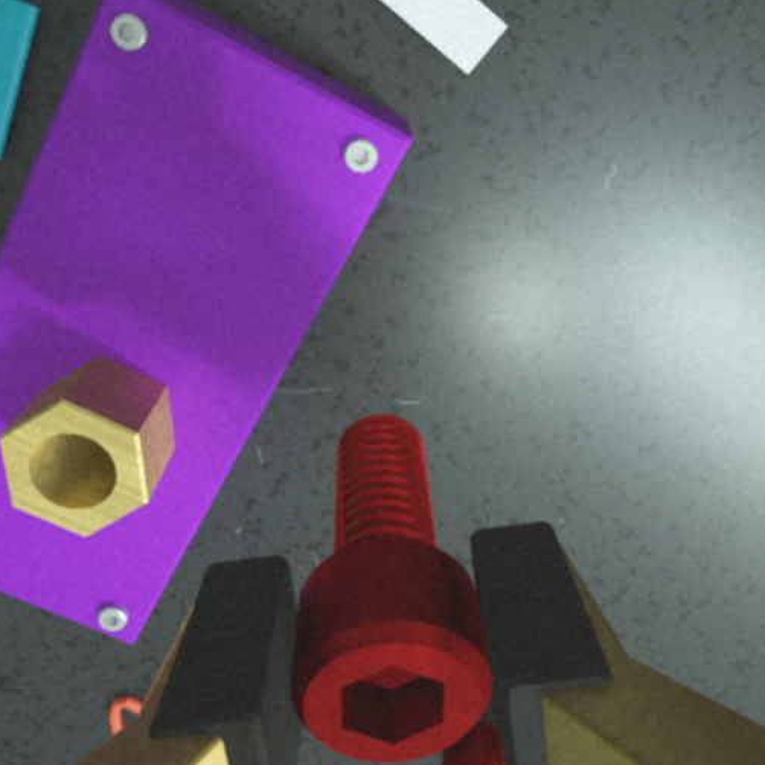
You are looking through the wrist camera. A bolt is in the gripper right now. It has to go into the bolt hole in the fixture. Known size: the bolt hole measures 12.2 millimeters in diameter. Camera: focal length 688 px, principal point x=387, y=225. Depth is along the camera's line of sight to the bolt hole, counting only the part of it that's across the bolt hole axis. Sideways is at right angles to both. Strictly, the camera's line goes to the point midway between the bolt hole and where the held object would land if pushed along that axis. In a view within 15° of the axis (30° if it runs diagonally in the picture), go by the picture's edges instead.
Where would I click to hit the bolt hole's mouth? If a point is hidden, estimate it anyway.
x=72, y=471
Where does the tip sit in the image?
x=380, y=447
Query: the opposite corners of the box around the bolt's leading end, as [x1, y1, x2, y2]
[338, 412, 421, 480]
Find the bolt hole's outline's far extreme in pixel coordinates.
x=62, y=506
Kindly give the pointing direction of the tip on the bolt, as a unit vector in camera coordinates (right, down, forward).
[-0.04, -0.37, 0.93]
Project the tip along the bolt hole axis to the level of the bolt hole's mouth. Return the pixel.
x=380, y=443
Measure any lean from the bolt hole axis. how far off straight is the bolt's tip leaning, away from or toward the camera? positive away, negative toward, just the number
-5°
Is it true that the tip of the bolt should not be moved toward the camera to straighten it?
Yes
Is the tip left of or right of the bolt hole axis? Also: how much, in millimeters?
38.6 mm right
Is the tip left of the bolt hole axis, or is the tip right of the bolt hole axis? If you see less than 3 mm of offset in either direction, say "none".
Right
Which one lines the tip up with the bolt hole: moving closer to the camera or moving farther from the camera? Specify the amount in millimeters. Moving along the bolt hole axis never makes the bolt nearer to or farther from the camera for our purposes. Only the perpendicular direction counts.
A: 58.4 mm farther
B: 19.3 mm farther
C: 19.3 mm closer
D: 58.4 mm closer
B
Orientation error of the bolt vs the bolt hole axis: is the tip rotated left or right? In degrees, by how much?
4° left
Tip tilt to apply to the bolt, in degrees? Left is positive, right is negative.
-4°
